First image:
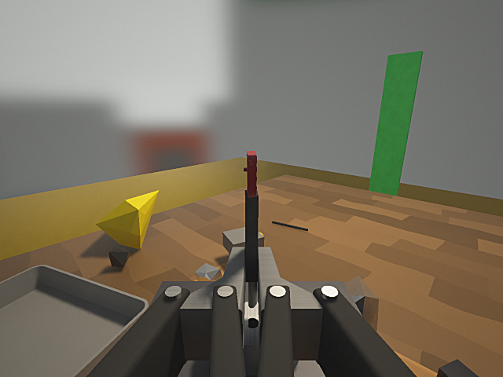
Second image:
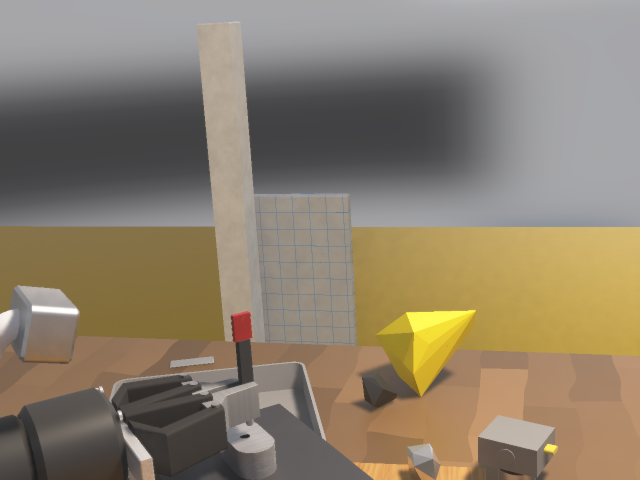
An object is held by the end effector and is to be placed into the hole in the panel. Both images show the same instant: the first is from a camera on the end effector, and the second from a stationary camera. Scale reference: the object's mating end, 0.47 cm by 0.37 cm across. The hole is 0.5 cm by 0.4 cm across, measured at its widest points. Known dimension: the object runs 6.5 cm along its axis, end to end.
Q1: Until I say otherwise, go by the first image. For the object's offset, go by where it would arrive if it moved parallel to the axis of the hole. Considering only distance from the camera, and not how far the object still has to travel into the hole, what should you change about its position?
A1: Move it closer to the camera

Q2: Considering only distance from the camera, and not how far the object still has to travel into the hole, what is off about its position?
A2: It is too far from the camera

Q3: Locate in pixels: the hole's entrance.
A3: (252, 323)

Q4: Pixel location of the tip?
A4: (251, 305)

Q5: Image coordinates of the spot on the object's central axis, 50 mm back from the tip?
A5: (251, 193)

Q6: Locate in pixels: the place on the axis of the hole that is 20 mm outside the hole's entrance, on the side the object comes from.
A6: (252, 282)

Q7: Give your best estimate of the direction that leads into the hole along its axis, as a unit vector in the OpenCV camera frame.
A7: [0.00, 0.96, 0.29]

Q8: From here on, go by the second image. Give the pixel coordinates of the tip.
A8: (249, 424)

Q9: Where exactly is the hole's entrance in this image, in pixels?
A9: (245, 436)

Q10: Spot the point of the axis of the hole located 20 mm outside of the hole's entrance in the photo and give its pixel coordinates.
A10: (242, 403)

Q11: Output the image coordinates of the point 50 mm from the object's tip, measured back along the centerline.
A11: (242, 340)

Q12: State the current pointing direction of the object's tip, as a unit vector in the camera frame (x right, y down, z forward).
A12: [0.06, 0.97, 0.25]

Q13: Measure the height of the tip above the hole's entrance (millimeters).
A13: 6 mm

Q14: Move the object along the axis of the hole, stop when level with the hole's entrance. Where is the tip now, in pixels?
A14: (250, 434)

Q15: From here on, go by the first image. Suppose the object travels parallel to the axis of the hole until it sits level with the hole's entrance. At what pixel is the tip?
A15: (251, 316)

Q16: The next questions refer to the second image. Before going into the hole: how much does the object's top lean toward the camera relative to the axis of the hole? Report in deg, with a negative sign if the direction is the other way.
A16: 0

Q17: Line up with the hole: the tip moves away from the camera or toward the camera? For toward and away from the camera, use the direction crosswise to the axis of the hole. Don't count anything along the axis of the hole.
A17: toward

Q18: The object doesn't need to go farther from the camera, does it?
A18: No, it doesn't.
